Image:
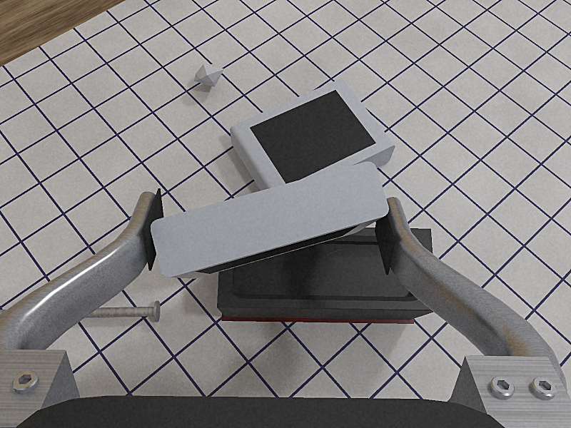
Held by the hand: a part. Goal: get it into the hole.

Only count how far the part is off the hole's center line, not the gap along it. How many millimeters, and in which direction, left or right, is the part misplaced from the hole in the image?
21 mm, left
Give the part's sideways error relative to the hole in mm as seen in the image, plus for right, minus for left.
-21 mm
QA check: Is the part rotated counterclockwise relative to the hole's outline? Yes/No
Yes
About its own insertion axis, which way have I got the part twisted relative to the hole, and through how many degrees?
Counterclockwise, through 17 degrees.
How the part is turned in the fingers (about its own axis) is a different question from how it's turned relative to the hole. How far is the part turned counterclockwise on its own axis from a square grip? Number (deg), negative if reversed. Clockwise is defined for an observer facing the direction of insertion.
17
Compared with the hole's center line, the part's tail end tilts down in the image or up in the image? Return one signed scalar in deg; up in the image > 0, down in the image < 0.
-9
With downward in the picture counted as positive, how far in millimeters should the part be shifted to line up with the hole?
+11 mm
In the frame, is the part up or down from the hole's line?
It's up from the line in the frame.
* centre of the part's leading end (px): (270, 234)
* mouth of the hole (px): (327, 266)
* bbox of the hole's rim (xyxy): [232, 238, 421, 296]
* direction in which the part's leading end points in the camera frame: [-0.03, 0.13, 0.99]
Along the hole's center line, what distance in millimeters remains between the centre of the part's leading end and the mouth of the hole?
Hard to tell from nearly end-on: roughly 0 to 16 mm. A side view would settle it.
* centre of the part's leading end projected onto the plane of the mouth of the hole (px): (270, 237)
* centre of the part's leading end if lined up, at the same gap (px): (328, 264)
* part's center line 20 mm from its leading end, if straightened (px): (270, 219)
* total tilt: 9°
